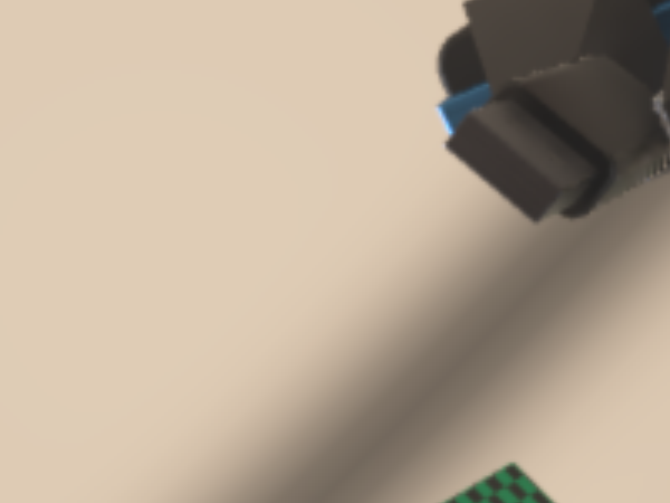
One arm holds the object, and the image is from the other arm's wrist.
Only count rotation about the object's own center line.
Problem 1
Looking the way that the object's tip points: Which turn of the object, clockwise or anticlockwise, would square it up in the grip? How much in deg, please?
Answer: anticlockwise, 29 degrees
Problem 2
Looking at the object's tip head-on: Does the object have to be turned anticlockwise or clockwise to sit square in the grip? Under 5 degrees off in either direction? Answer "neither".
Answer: clockwise
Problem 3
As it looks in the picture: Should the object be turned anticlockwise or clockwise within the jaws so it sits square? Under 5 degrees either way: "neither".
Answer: clockwise
